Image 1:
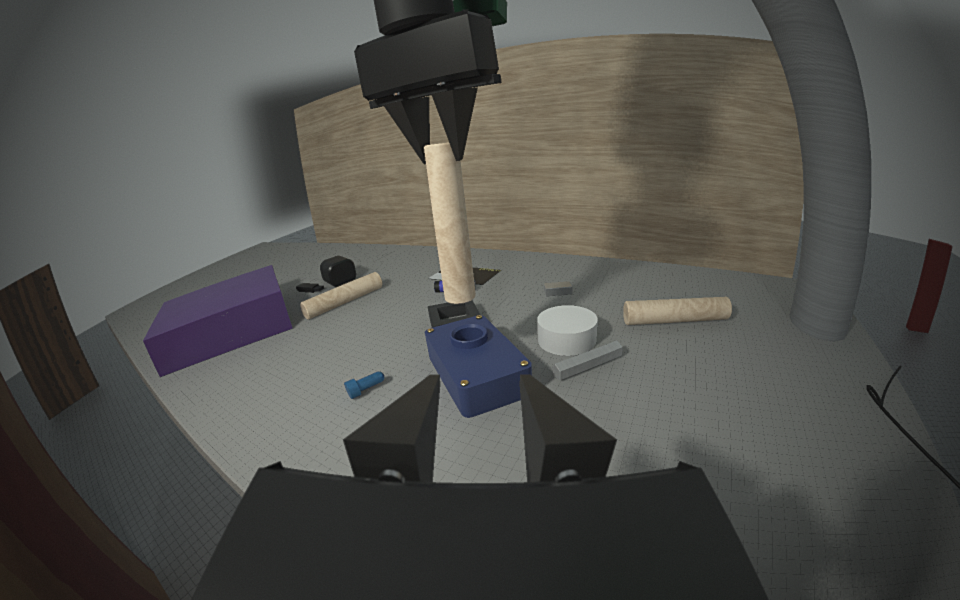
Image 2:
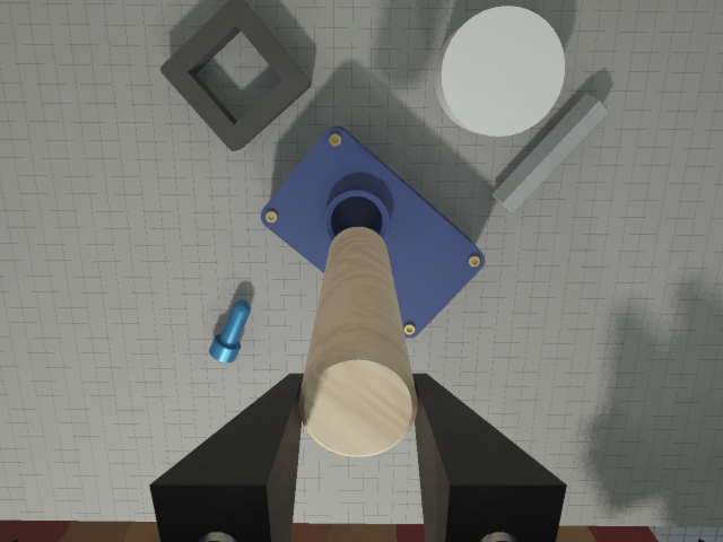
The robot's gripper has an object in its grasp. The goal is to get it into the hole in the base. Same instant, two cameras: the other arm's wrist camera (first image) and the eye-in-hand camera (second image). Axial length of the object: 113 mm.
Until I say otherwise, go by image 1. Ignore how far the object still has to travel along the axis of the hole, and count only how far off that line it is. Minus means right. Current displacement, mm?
3 mm
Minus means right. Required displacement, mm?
-3 mm
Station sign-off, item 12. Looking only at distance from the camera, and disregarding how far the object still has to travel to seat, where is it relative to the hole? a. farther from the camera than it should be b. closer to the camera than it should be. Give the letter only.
b
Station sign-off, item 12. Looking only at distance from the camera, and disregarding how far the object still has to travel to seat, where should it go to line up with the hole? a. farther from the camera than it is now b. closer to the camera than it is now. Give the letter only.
a
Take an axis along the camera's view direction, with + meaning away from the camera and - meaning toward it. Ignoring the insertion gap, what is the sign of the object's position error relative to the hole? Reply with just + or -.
-
